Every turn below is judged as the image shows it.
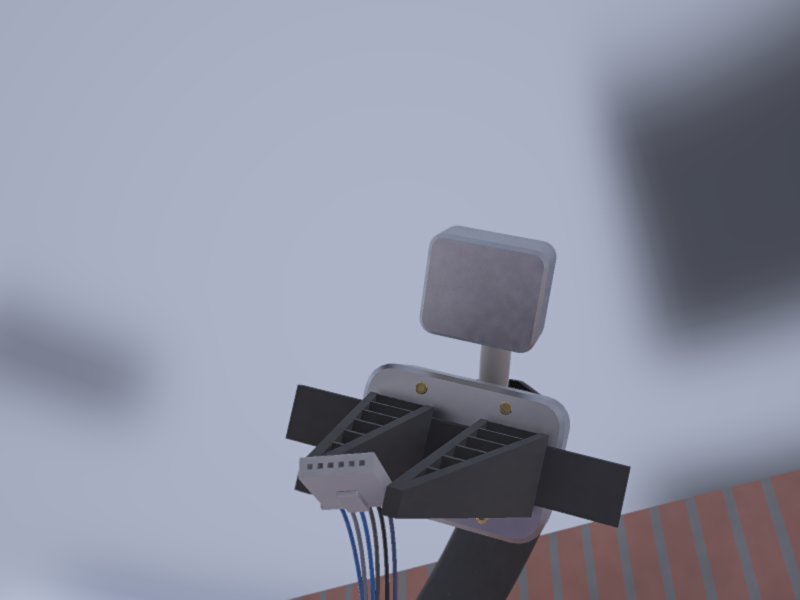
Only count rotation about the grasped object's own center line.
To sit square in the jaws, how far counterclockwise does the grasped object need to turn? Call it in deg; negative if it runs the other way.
-18
